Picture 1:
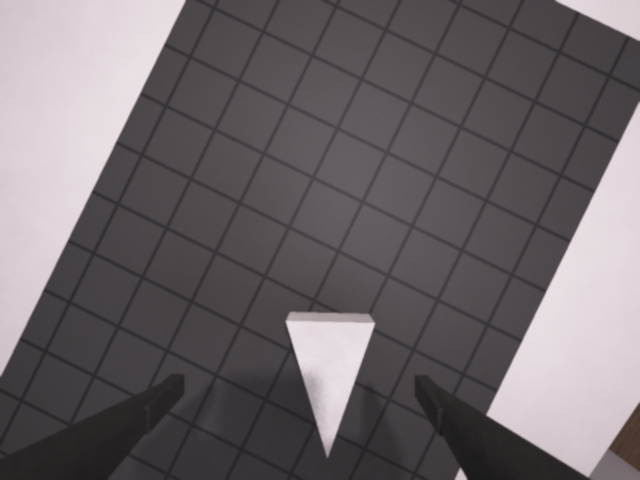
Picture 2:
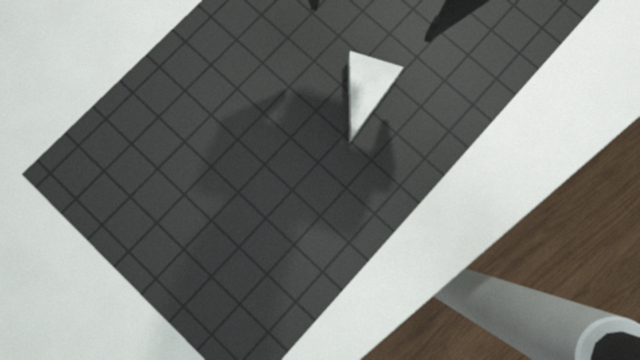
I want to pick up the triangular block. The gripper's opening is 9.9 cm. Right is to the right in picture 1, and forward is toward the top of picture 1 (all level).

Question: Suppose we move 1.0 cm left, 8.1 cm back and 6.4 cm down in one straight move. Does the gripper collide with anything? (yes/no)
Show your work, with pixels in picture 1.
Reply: Path of the gripper's tip: (299, 384) to (291, 459)
Height above the table: 10.1 cm to 3.6 cm
Nothing is in the way.
Answer: no
